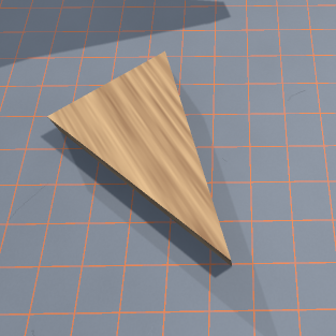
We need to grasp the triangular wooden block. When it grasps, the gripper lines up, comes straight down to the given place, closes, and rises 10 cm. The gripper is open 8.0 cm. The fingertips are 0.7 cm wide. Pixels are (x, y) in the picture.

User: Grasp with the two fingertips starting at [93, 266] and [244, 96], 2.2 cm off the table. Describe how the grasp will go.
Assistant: A finger catches its edge, and pushes it aside.
